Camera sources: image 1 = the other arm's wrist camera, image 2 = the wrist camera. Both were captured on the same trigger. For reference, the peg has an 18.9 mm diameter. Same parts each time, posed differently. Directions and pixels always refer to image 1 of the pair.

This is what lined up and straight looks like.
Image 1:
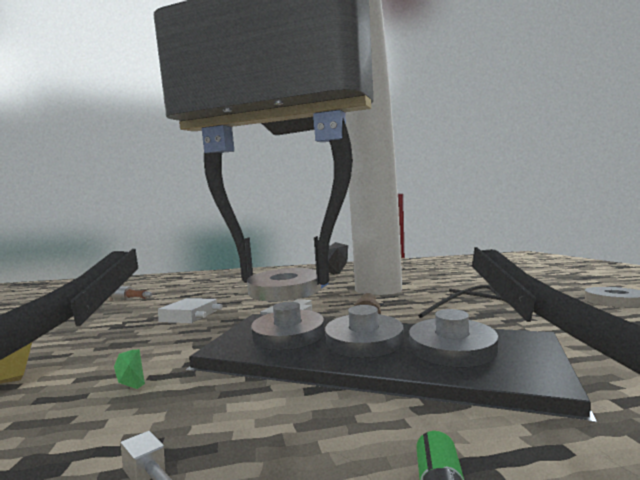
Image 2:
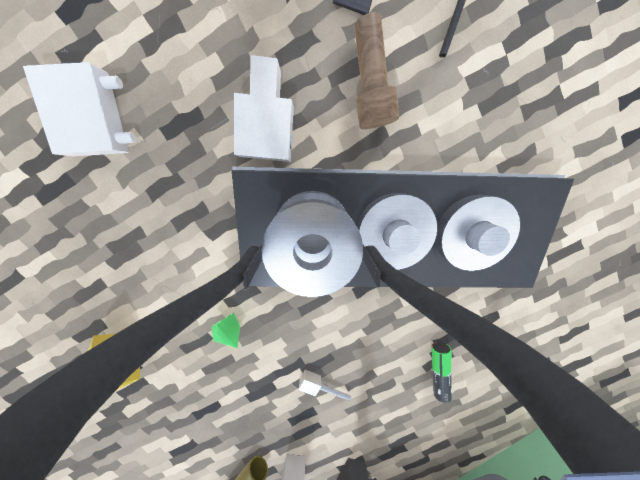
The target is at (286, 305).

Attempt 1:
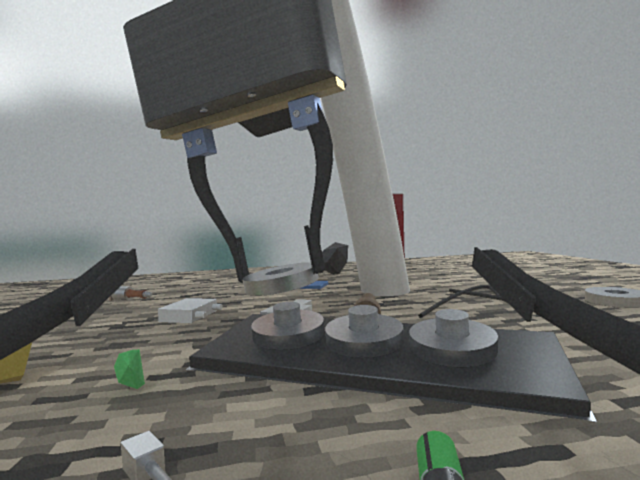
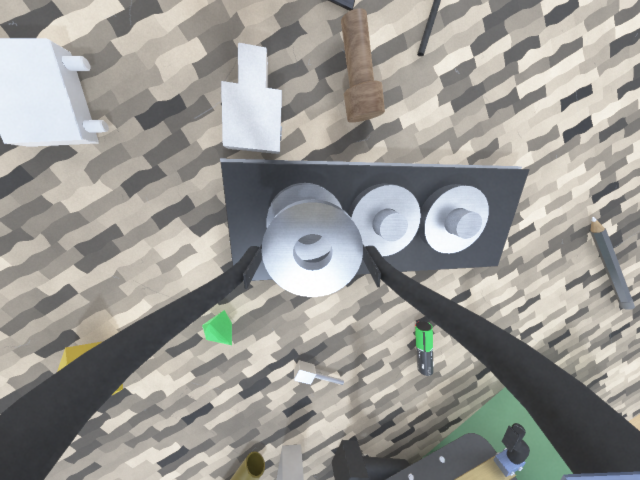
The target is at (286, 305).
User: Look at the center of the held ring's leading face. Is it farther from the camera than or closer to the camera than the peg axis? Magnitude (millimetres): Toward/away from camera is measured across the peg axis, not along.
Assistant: closer, 3.9 mm

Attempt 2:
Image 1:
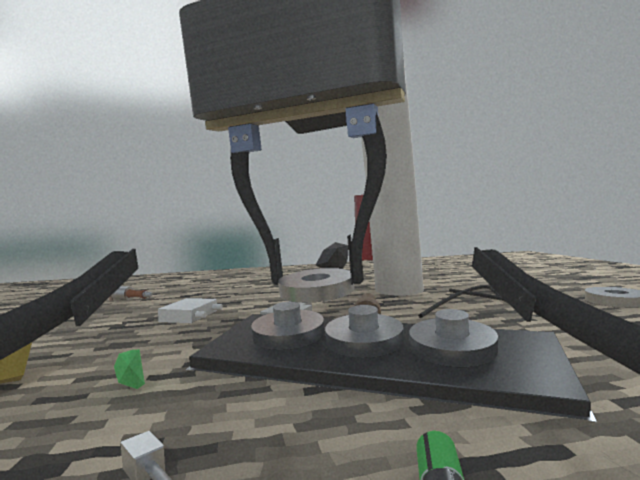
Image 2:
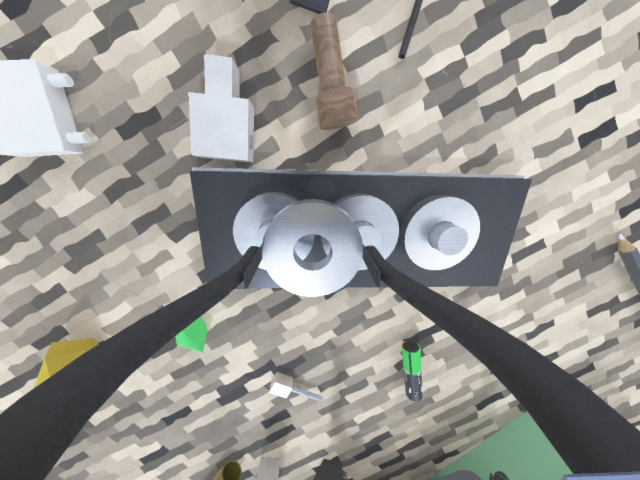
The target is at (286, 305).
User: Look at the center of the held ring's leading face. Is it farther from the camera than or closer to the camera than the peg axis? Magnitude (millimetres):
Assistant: closer, 8.7 mm
